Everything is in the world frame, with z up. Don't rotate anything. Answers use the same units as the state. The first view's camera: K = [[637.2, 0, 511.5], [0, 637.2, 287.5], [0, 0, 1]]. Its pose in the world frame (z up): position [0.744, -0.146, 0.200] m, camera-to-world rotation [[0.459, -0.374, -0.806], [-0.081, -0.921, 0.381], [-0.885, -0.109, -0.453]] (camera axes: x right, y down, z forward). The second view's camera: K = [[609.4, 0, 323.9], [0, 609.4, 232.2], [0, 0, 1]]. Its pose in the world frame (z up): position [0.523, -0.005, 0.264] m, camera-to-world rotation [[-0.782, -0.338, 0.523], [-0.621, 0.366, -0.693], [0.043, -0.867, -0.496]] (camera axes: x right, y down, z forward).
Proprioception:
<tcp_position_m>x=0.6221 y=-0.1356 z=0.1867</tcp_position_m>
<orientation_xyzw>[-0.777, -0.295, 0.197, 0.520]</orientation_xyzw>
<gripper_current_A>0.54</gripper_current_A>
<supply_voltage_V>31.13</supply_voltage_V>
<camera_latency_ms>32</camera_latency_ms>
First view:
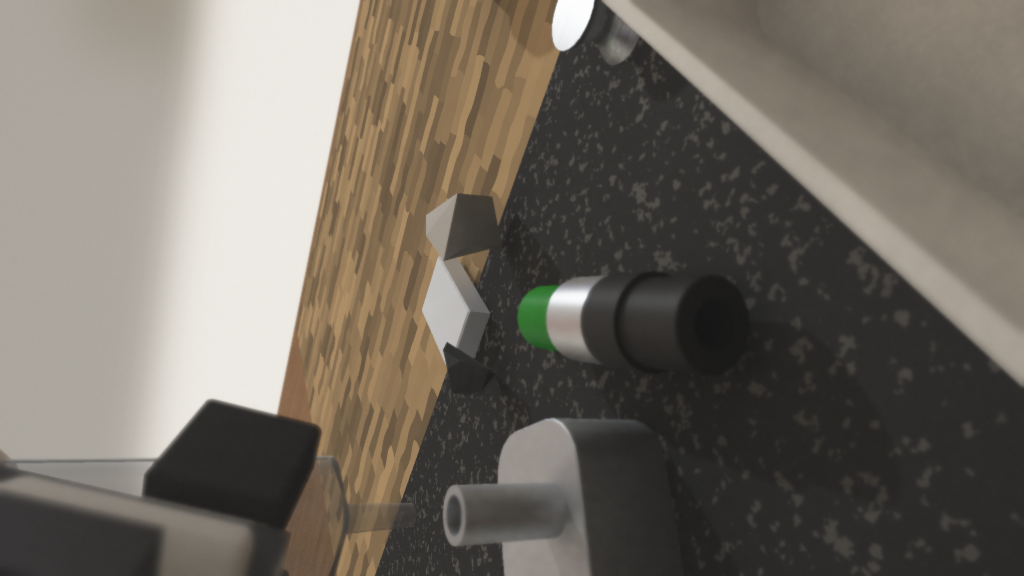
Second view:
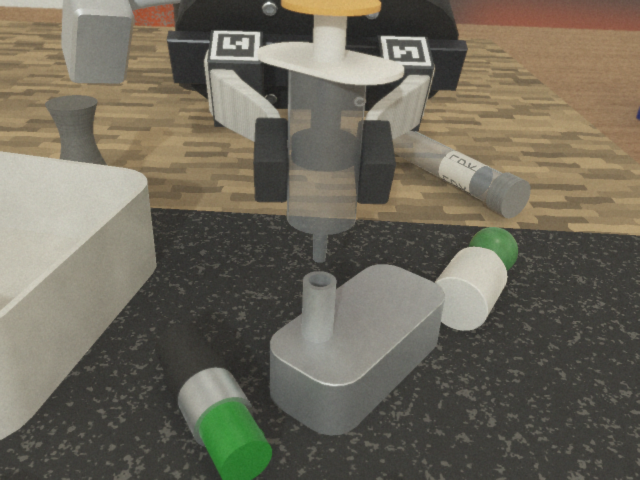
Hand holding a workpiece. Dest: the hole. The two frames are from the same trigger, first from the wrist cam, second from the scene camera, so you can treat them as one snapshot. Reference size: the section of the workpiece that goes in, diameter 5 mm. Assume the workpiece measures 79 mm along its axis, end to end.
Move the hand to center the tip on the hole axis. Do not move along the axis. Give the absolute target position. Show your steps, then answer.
Now at x=0.6221 y=-0.1356 z=0.1867
Move by x=-0.0003 y=-0.0004 z=0.0000
x: 0.6221 - 0.0003 = 0.6218
y: -0.1356 - 0.0004 = -0.1360
z: 0.1867 + 0.0000 = 0.1867
=> x=0.6218 y=-0.1360 z=0.1867

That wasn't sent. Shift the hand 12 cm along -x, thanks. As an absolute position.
x=0.5021 y=-0.1356 z=0.1867
